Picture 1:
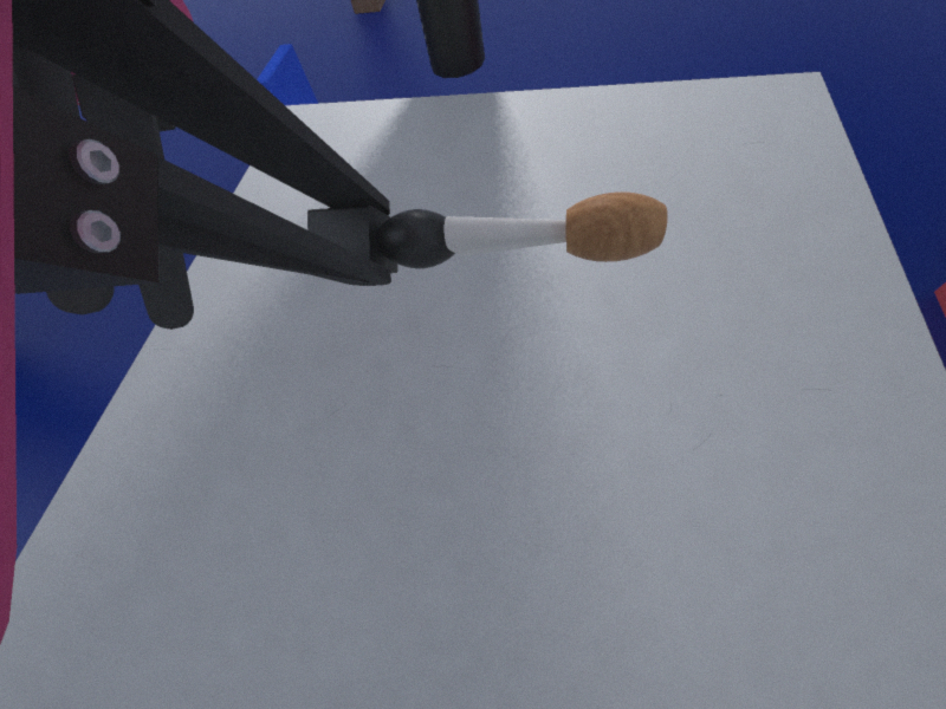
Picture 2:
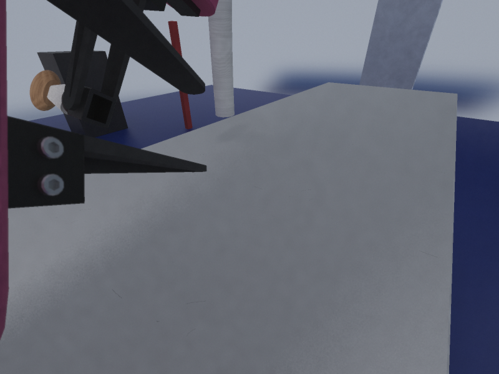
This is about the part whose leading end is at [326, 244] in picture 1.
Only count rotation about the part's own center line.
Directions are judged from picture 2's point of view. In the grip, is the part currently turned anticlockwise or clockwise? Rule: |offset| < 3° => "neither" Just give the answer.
Clockwise
